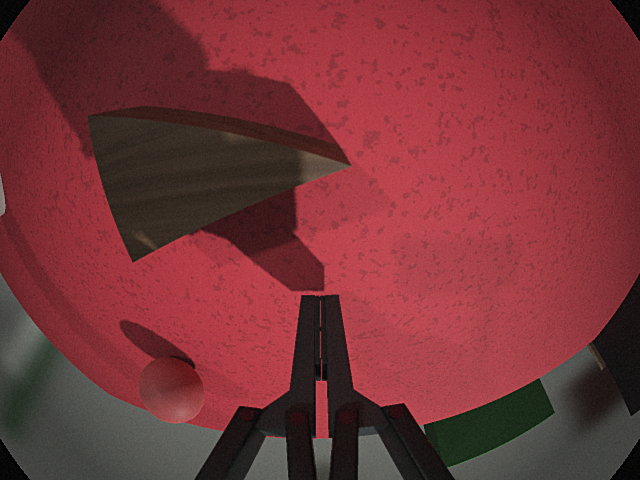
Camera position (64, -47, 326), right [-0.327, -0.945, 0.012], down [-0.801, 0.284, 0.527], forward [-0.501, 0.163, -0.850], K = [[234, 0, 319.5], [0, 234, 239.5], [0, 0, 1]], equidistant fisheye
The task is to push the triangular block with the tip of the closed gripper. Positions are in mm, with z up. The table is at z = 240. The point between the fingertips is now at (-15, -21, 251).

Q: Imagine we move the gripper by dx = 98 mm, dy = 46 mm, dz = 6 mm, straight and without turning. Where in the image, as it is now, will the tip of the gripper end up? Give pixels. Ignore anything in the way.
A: (118, 158)

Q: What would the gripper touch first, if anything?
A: The triangular block
